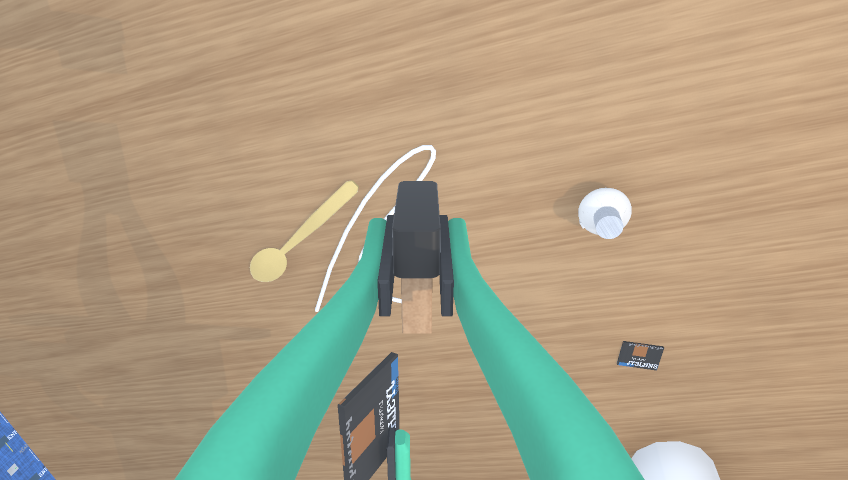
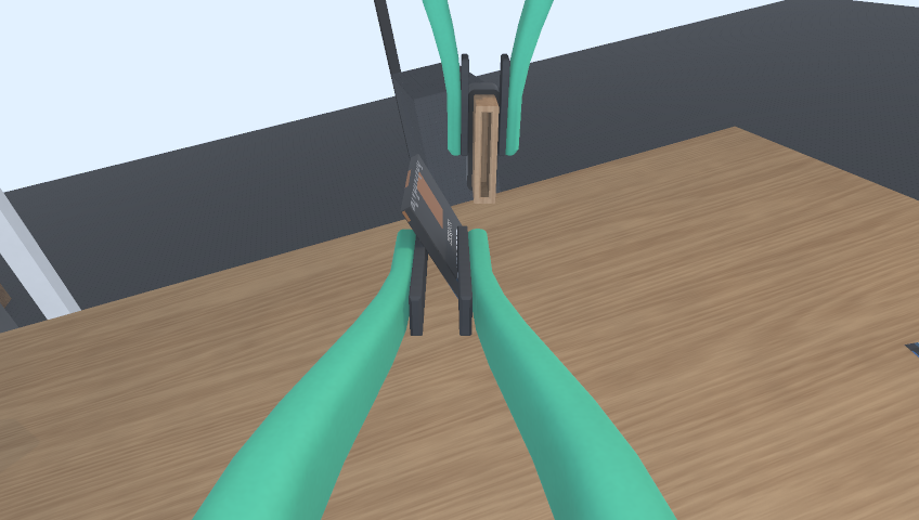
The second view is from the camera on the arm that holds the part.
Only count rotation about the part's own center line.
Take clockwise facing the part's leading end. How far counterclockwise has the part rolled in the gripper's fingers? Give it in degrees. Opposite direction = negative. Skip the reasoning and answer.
-29.3
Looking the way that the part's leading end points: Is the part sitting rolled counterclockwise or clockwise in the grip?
Counterclockwise
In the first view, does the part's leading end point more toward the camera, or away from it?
Toward
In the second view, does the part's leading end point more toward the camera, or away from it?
Away
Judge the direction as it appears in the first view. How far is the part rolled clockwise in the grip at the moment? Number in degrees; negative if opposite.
29.3
